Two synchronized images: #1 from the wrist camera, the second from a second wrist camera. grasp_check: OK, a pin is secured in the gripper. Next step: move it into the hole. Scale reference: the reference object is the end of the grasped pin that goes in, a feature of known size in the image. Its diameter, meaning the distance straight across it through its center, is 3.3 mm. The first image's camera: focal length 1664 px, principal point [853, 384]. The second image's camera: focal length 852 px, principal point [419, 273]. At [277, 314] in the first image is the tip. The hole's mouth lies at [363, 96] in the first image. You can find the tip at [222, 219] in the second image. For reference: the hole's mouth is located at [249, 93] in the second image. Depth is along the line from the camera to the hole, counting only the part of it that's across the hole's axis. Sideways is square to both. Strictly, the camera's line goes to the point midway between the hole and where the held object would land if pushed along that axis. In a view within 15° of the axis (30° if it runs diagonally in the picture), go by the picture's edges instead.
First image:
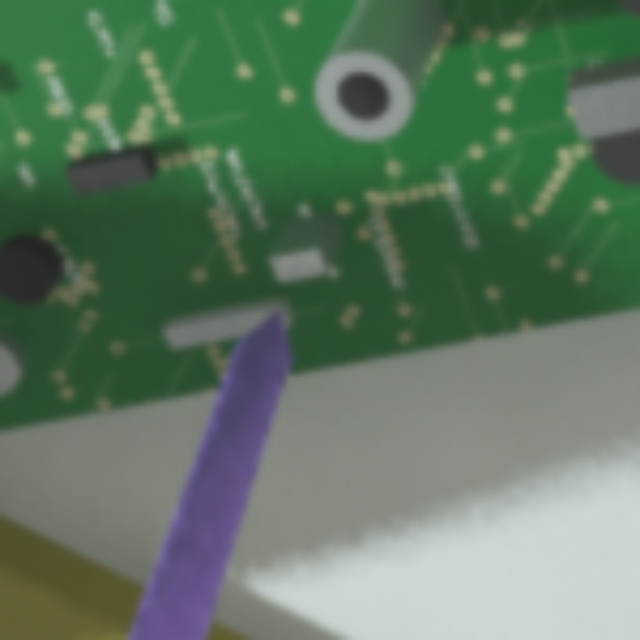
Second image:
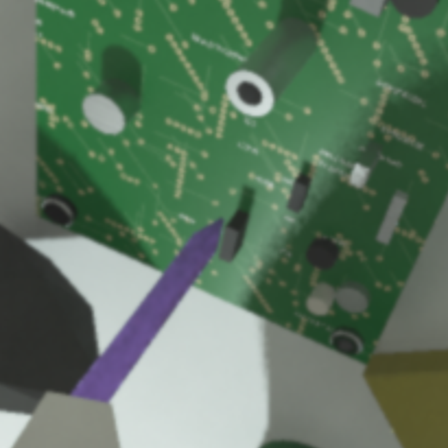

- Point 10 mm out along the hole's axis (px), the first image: [334, 156]
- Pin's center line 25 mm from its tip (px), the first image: [192, 564]
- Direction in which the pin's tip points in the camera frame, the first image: [-0.12, -0.54, 0.83]
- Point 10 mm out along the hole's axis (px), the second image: [216, 133]
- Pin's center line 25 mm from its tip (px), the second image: [116, 362]
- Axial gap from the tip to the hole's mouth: 19.2 mm
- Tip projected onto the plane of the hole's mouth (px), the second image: [284, 135]
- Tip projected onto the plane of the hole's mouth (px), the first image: [338, 181]

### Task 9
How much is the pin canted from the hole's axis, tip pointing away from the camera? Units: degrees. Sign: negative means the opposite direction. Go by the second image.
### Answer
3

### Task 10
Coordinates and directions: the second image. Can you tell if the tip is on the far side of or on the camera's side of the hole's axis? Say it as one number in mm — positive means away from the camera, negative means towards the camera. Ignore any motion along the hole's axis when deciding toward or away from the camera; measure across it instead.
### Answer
1.8

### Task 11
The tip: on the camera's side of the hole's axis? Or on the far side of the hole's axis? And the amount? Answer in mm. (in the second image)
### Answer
Far side, 1.8 mm

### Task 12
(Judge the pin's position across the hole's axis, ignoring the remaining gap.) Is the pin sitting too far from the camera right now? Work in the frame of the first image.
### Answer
Yes

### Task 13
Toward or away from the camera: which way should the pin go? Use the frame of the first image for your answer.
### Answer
Toward the camera

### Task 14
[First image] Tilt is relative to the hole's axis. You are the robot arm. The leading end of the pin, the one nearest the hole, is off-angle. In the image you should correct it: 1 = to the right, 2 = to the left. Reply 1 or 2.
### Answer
1
